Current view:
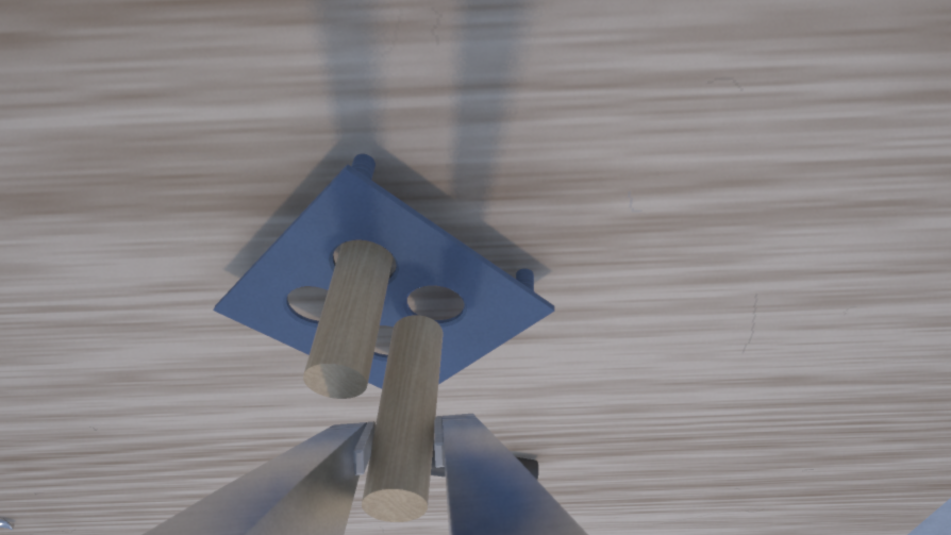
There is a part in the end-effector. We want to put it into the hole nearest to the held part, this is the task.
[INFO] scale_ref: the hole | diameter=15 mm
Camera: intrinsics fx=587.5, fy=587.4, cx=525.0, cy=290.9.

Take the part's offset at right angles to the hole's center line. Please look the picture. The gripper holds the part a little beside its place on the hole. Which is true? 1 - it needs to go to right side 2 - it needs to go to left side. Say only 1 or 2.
1
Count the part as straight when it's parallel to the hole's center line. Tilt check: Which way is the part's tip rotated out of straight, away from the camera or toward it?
The tip is rotated 6° away from the camera.
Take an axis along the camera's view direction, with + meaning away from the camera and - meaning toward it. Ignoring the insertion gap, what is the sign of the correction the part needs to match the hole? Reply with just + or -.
-
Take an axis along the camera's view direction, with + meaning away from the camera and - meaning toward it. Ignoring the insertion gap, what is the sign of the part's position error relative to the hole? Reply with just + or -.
+
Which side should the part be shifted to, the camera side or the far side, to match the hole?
The camera side, 1.9 mm.
